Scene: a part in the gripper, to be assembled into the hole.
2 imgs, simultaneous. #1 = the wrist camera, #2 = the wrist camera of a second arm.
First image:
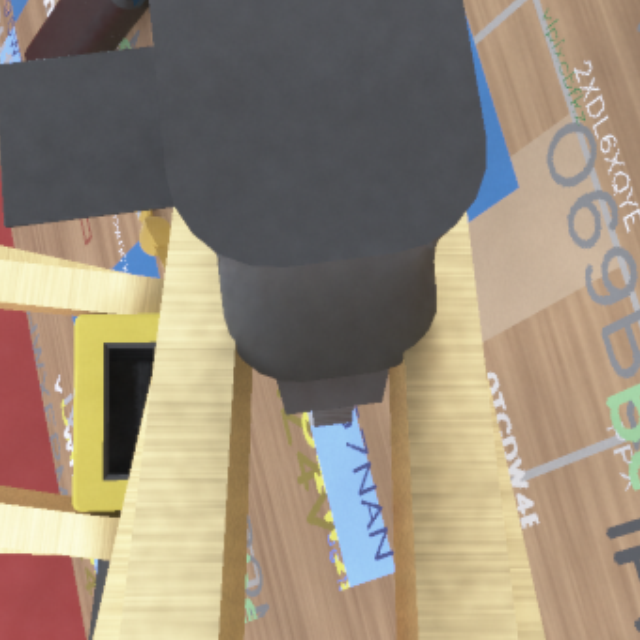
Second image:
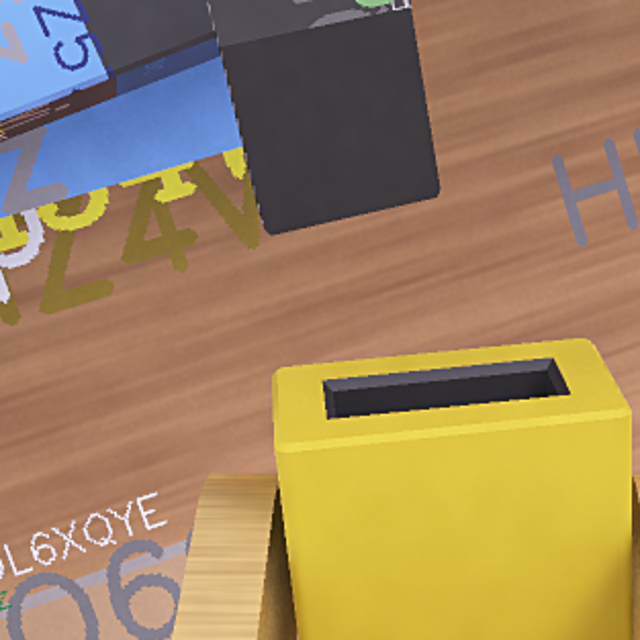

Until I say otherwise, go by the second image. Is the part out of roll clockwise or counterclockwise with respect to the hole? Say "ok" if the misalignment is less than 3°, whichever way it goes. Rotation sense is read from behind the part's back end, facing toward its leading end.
Counterclockwise

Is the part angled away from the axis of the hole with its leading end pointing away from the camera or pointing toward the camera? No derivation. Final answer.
Away

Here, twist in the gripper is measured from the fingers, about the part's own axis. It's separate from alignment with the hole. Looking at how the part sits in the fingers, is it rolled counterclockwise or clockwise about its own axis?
Counterclockwise

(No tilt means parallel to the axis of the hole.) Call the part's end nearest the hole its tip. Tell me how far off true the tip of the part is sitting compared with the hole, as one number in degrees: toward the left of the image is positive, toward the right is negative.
-5°

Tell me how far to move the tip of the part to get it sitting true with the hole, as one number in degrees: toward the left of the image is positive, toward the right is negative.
5°

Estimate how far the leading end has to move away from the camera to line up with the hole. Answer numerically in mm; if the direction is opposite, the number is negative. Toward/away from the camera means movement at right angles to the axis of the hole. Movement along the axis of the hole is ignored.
-21.3

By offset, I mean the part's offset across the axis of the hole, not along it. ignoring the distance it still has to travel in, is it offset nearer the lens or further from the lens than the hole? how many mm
further from the lens, 21.3 mm

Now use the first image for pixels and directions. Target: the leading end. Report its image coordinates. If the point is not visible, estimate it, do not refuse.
(325, 366)

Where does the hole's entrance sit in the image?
(131, 410)

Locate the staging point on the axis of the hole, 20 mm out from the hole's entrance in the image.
(133, 404)

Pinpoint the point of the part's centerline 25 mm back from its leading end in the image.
(323, 323)

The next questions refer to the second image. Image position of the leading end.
(349, 205)

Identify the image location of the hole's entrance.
(444, 387)

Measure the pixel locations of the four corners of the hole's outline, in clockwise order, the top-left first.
(331, 382), (546, 361), (560, 391), (336, 414)

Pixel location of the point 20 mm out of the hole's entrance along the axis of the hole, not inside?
(423, 75)

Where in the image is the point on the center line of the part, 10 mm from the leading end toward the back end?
(324, 78)

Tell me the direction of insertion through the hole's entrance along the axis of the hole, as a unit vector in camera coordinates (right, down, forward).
[0.04, 0.89, 0.45]

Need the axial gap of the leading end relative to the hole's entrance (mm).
6.3

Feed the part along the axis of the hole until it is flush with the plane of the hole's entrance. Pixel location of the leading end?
(357, 284)

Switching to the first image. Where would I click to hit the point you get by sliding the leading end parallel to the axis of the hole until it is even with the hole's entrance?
(318, 369)

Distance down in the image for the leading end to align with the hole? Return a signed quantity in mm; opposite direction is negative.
4.8

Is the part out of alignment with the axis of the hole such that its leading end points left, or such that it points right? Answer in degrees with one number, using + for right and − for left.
9

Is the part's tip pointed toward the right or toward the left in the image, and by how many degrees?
Toward the right, 9°
